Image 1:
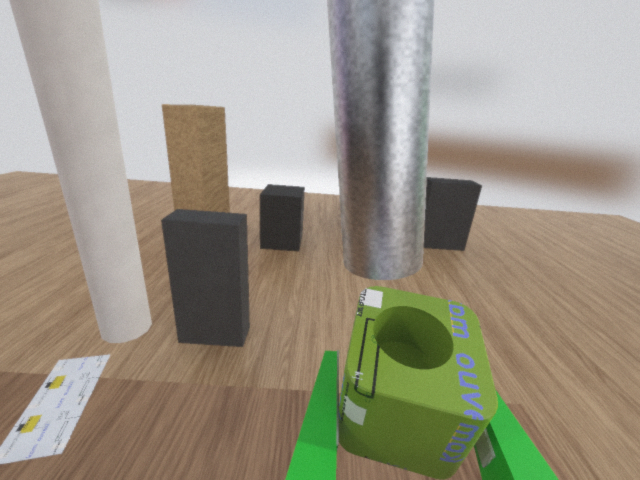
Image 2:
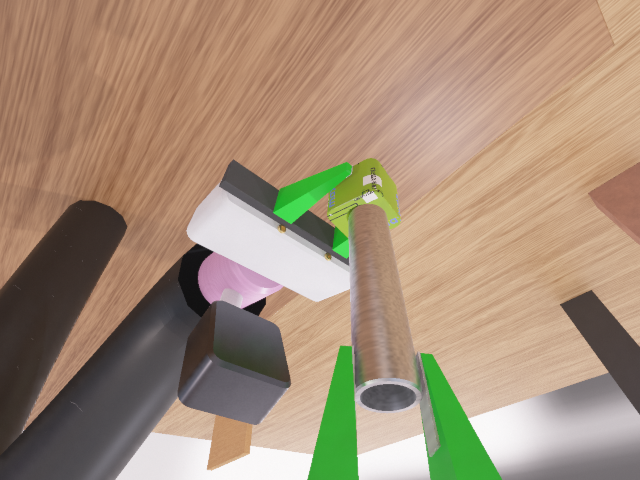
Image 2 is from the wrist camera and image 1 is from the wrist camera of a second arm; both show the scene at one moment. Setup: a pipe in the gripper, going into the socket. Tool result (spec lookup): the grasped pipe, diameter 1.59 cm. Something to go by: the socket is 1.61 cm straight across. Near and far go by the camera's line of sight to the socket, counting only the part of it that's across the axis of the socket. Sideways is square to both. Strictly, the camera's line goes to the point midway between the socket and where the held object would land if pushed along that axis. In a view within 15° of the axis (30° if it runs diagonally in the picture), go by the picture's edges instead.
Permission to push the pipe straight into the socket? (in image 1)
Not yet. Swing the pipe's rear end 11 deg to the right and 7 deg toward the viewer, pivoting on its tip. Shift the pipe 9.4 mm to the right and 5.4 mm toward the viewer. Then push it straight in.

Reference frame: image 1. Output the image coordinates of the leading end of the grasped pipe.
[382, 260]

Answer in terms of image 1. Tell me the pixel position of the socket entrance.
[412, 334]

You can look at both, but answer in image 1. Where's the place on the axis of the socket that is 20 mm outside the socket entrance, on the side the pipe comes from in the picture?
[437, 255]

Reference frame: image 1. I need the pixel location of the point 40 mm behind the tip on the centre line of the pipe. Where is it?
[379, 31]

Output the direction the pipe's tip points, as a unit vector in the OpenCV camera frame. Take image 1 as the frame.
[0.08, 0.92, 0.38]

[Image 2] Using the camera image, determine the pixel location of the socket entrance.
[364, 217]

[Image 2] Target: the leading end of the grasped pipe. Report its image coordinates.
[367, 220]

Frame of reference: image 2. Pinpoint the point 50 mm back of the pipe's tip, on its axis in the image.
[378, 319]

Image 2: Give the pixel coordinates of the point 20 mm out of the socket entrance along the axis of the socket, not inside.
[365, 251]

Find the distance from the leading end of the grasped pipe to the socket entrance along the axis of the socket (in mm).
12.1 mm

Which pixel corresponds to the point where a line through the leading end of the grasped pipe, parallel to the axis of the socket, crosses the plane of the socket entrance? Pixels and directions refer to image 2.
[366, 199]

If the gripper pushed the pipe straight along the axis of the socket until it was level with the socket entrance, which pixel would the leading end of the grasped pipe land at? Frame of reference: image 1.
[373, 303]
